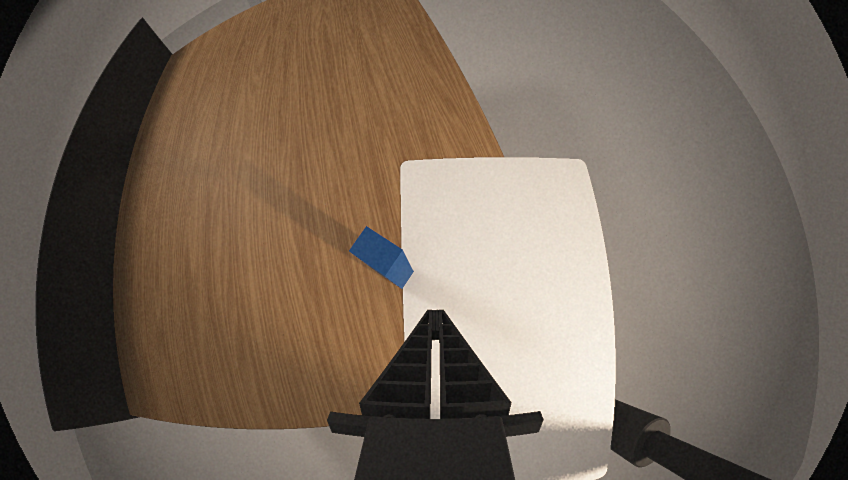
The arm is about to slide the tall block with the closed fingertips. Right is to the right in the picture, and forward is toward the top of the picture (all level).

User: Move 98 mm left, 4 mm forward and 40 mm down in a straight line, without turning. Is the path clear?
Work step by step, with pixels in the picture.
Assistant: Path of the gripper's tip: (435, 314) to (322, 306)
Height above the table: 171 mm to 131 mm
Nothing is in the way.
Answer: Yes
